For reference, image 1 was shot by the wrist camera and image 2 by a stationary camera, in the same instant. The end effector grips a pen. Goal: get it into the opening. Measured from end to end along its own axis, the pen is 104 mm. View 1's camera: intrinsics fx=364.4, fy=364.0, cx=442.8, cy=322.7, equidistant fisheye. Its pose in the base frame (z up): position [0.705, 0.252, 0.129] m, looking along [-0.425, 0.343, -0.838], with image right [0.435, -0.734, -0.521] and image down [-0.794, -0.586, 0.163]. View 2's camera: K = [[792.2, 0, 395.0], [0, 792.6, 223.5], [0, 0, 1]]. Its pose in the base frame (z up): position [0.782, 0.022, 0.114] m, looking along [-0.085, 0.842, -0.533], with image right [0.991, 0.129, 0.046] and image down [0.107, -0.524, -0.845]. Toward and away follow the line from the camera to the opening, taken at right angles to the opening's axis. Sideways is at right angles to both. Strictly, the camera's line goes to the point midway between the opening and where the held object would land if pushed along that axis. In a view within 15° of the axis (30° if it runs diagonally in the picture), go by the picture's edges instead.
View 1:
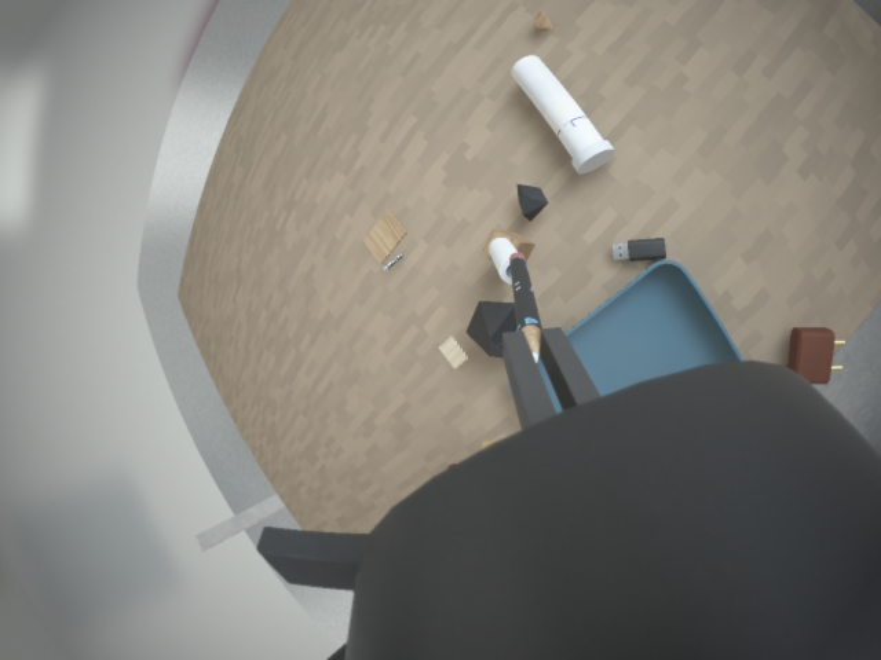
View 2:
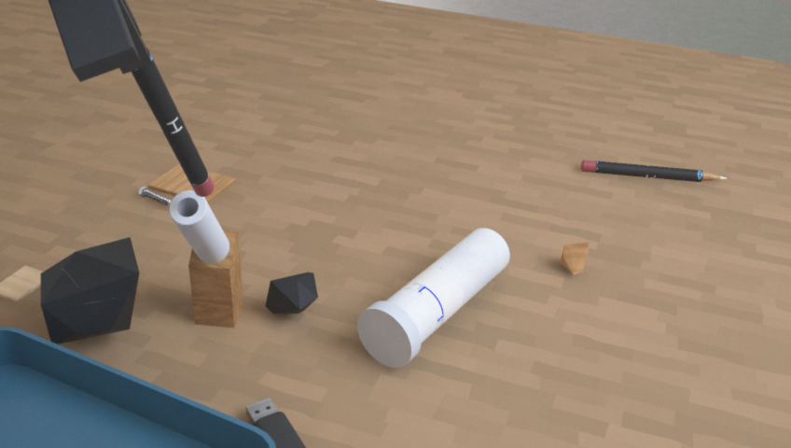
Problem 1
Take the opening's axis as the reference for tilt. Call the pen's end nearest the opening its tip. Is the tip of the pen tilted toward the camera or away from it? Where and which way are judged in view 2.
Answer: toward

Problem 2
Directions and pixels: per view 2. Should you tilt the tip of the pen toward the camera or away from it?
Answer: away
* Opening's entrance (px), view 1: (513, 271)
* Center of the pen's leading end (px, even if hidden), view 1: (516, 259)
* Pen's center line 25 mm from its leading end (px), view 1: (519, 274)
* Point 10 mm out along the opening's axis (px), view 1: (517, 277)
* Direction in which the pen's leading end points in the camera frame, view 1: [0.13, -0.46, 0.88]
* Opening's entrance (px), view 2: (187, 207)
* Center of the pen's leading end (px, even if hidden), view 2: (205, 189)
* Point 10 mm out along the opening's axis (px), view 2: (182, 197)
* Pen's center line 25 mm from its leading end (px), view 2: (188, 156)
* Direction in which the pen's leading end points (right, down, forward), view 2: [0.07, 0.50, 0.86]
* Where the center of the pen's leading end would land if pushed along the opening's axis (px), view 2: (210, 198)
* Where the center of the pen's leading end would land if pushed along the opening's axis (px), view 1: (513, 254)

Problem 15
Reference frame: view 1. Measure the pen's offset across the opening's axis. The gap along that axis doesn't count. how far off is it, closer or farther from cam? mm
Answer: closer, 9 mm

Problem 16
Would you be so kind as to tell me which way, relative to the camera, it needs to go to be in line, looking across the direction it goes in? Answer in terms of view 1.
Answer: Away from the camera
